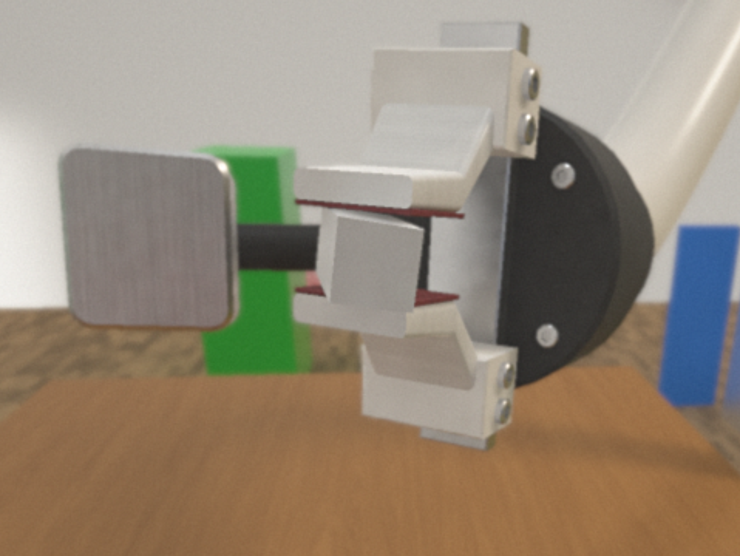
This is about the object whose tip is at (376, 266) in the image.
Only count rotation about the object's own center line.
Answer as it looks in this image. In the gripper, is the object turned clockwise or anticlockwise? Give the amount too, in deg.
4.4° clockwise
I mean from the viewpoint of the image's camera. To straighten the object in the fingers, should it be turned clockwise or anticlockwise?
Anticlockwise
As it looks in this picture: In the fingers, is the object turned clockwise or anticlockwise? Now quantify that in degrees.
4.4° clockwise
